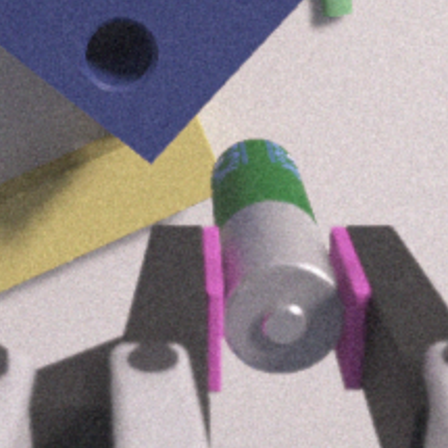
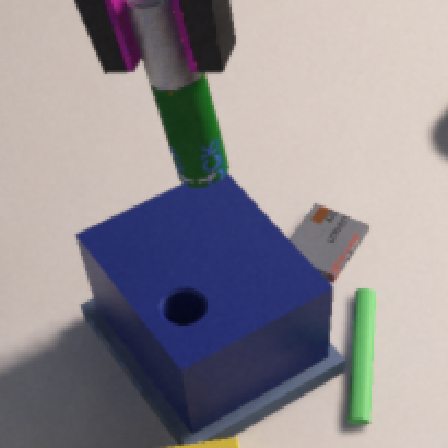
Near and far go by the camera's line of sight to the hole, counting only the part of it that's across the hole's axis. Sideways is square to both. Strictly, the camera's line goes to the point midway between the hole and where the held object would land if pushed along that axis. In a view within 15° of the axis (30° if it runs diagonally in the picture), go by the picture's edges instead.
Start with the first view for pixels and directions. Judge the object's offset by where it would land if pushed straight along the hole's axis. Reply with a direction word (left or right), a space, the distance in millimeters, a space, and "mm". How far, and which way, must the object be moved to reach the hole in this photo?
left 10 mm
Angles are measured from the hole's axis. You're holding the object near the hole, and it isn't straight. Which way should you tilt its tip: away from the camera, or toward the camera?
toward
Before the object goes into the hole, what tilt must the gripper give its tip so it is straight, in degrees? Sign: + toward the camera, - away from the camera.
+8°
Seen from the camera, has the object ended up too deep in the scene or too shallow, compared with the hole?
Too deep
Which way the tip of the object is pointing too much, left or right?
It points too much to the right.
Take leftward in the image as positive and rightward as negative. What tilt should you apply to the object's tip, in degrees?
7°
